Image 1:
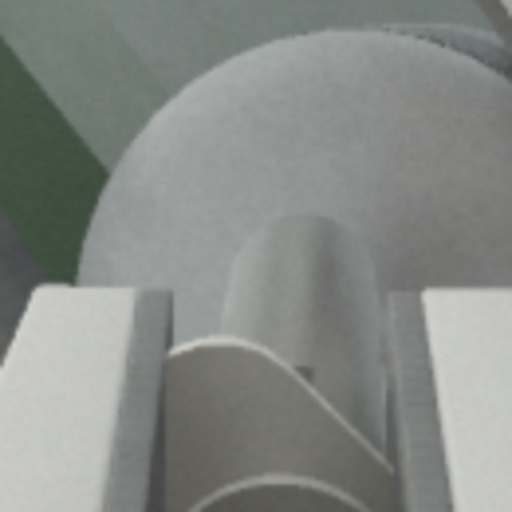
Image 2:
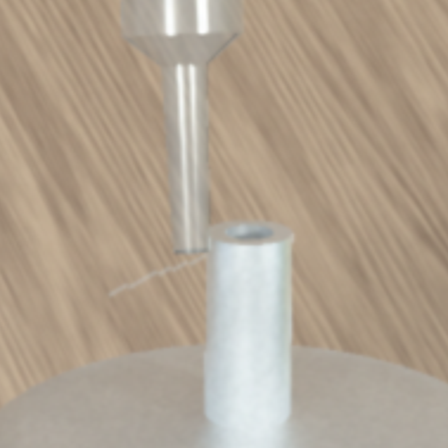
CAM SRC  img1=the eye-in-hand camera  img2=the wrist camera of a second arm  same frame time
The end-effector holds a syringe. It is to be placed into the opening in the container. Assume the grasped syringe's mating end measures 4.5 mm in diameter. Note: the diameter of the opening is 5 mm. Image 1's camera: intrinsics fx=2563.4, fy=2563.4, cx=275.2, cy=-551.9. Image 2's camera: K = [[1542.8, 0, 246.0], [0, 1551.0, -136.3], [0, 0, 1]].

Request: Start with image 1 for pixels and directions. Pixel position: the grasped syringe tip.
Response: [306, 233]
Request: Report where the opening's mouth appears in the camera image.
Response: [316, 357]
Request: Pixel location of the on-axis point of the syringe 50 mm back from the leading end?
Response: [296, 387]
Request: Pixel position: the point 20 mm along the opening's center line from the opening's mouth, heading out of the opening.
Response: [275, 391]
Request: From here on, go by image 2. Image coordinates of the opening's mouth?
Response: [249, 232]
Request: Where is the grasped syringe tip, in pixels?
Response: [191, 251]
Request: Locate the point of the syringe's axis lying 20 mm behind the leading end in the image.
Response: [183, 42]
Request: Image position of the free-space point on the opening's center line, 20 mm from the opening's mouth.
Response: [251, 37]
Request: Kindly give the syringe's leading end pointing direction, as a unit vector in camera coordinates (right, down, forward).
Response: [0.05, 0.99, -0.13]
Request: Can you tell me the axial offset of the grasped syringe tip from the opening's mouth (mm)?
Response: 1 mm
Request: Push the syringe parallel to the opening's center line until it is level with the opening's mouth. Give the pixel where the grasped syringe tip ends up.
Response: [191, 259]
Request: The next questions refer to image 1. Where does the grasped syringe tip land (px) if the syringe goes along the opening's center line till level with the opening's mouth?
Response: [308, 233]
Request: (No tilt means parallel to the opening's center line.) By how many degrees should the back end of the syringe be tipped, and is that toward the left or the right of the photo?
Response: 8.7°, toward the left.
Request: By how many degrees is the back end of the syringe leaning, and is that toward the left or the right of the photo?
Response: 8.7°, toward the right.
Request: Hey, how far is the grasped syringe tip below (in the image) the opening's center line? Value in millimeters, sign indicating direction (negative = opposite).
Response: -11
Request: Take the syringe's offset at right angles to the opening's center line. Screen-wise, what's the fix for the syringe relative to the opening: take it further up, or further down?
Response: Take it further down on the screen.
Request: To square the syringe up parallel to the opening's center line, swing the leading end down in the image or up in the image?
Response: Down
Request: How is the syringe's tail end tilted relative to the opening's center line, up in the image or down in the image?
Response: Down
